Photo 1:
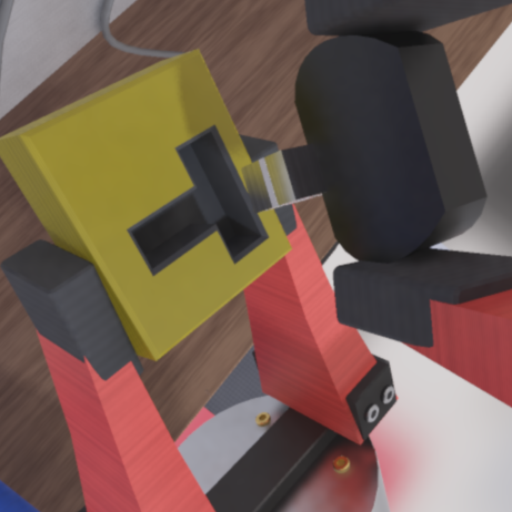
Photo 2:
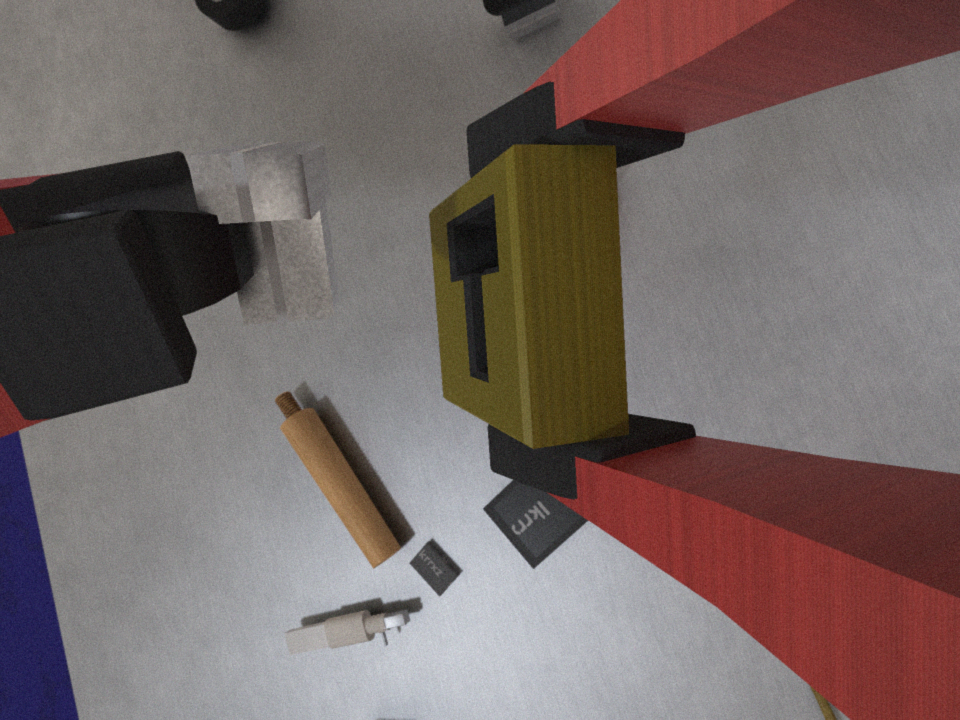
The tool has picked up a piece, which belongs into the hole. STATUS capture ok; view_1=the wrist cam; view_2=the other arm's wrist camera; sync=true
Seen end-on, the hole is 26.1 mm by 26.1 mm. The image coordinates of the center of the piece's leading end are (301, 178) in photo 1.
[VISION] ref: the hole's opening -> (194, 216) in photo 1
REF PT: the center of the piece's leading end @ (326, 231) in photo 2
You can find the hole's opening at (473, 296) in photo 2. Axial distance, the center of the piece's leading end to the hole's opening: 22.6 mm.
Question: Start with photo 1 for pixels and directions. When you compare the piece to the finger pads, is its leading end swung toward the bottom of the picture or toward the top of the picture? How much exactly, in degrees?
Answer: down, 10 degrees
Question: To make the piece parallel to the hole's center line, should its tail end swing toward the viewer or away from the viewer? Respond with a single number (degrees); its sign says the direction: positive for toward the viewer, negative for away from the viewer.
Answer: -6
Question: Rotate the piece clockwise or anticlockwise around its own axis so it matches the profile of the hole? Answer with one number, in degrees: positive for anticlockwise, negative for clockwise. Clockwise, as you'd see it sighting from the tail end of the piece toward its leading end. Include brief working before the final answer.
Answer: Across its leading end, its midline runs from (282, 116) to (319, 239)
Matched to the hole, that would run from (267, 121) to (333, 231)
So it's rolled about 18° clockwise
So: 18
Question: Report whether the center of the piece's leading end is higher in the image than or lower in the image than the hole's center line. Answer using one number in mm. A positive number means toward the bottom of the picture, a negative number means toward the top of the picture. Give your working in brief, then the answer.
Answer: Leading end at (301, 178), hole at (194, 216)
Gap along the axis ≈ 22.6 mm
Pushed straight in, it lands at (231, 182)
Its miss has a component of 32.6 px toward the top of the picture
Scale that way ≈ 4.78 px/mm
Offset = 32.6 / 4.78 = 6.8 mm
So: -6.8
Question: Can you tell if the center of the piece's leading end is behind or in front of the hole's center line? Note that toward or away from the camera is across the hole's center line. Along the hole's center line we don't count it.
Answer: behind
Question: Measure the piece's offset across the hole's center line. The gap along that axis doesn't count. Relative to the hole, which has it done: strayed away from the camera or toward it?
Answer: away
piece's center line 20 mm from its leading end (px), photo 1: (369, 152)
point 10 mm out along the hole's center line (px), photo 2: (413, 300)
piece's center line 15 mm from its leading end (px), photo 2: (227, 237)
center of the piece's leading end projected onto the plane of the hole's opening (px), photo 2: (465, 227)
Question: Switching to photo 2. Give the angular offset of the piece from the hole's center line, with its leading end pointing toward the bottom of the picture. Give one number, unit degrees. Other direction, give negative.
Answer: -1
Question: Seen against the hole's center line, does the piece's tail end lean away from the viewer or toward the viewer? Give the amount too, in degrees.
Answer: away, 11 degrees
